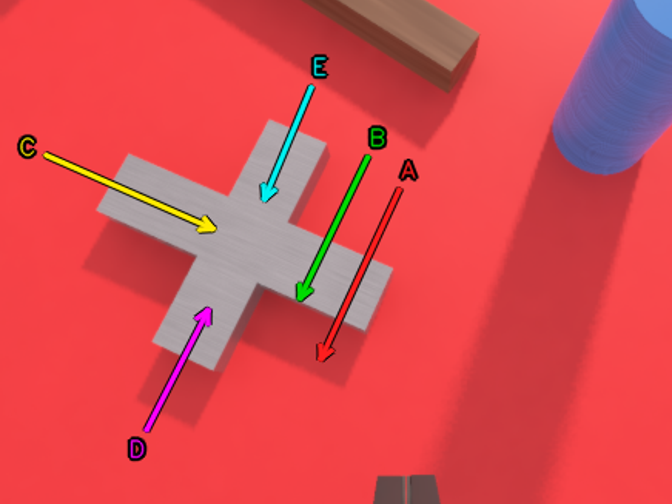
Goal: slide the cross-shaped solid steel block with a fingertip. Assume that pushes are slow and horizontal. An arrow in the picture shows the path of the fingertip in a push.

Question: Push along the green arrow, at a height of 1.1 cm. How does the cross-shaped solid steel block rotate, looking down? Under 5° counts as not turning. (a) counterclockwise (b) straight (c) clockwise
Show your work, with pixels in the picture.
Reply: The push goes from (367, 157) to (299, 298).
In the picture, it goes mostly down.
The center of mass is at (246, 243).
The push's line passes right of the center of mass.
Pushing down, right of the center of mass, turns it clockwise.
Answer: c
